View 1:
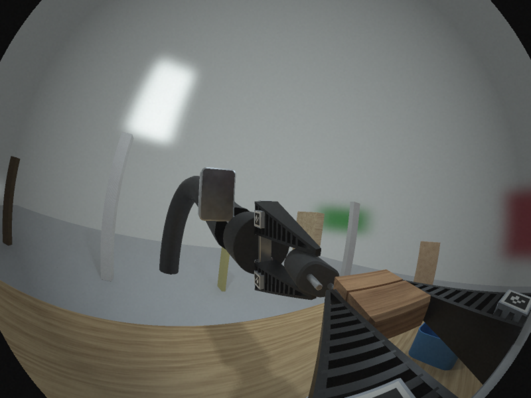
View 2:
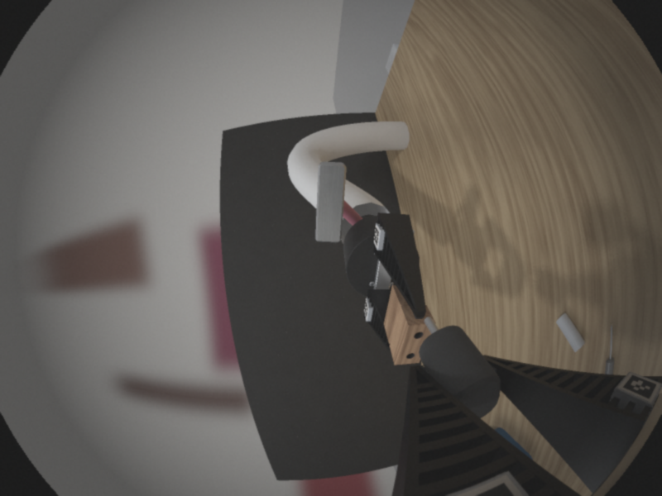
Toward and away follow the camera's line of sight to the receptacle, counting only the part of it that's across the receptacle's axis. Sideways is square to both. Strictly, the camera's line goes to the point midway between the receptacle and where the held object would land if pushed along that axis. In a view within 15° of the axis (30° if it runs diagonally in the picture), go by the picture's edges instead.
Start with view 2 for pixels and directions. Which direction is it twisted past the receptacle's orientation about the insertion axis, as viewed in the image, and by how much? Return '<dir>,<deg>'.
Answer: counterclockwise,30

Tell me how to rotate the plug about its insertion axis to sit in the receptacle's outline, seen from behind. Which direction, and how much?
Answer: Clockwise, 30 degrees

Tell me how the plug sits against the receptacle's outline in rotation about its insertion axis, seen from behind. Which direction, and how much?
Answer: Counterclockwise, 30 degrees

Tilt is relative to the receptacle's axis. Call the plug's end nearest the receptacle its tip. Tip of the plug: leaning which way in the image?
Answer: Left

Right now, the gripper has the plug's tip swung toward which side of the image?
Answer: Left

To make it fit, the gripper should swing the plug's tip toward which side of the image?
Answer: Right

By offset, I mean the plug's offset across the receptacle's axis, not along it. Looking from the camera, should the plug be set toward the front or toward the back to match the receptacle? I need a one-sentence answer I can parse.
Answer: It should be set toward the back.

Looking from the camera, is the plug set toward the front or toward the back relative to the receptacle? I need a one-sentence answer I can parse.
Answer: It is set toward the front.

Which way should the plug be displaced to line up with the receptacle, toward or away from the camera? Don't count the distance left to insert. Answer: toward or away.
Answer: away

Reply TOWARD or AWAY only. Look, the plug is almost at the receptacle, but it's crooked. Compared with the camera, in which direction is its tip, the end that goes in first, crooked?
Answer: AWAY

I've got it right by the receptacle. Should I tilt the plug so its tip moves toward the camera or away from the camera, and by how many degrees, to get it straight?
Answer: Tip toward the camera, 7°

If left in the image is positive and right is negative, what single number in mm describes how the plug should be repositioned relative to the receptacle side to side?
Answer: +12.5 mm

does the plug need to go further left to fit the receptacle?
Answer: yes

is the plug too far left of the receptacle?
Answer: no

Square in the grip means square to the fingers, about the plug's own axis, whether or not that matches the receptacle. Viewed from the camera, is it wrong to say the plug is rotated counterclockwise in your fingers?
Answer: No
